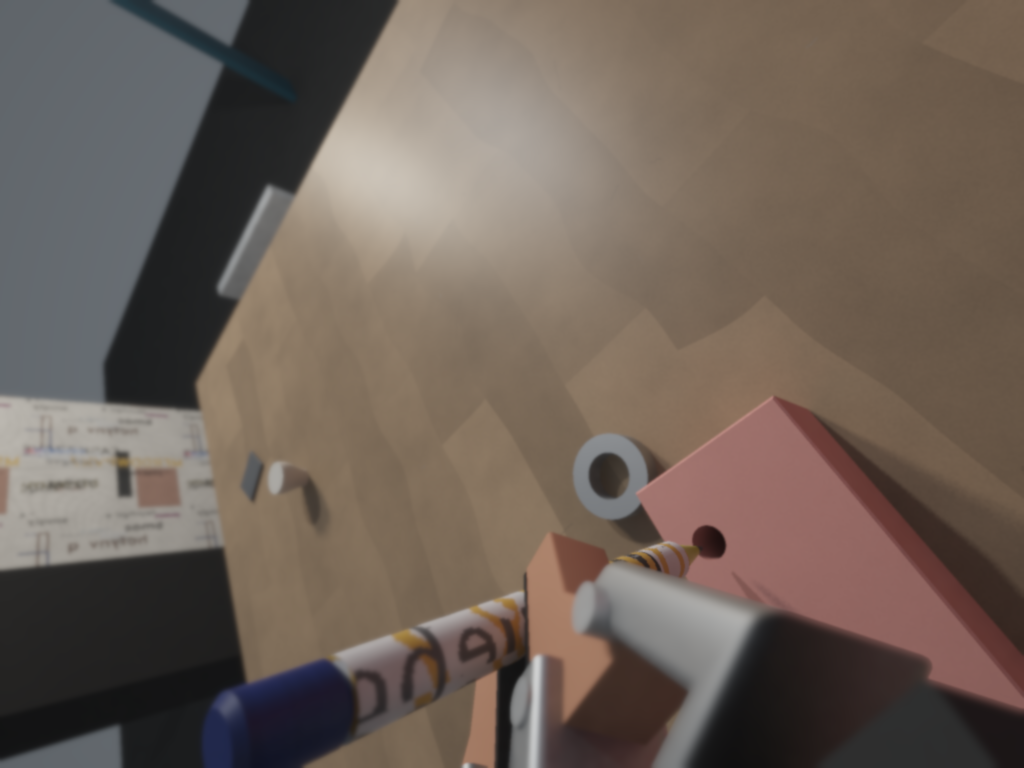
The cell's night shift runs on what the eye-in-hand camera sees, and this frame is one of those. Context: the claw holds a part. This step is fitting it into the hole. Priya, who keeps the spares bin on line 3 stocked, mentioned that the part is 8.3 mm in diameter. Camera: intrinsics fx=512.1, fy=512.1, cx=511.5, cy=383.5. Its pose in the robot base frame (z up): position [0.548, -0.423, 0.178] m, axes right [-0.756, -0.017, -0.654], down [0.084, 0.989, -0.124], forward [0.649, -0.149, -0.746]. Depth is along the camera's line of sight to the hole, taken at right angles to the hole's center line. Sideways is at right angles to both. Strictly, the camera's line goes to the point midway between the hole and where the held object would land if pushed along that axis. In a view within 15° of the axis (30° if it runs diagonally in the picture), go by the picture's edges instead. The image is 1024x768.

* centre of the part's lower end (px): (701, 548)
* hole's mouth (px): (708, 542)
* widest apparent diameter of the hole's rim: 38 px
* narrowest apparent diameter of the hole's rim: 32 px
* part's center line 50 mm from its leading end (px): (598, 591)
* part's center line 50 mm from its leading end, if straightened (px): (595, 580)
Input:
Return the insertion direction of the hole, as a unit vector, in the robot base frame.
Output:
[0.00, 0.00, -1.00]
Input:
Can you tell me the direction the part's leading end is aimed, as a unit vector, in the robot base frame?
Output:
[0.01, -0.03, -1.00]
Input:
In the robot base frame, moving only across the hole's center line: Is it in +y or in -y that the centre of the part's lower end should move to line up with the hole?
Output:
-y
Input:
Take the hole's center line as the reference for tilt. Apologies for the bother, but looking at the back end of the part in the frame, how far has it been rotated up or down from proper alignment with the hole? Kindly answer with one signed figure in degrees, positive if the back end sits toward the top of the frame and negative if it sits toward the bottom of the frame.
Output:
-2°
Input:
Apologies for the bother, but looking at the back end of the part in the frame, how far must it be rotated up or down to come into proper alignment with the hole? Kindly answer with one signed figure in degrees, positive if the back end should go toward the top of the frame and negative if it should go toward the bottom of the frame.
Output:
+2°
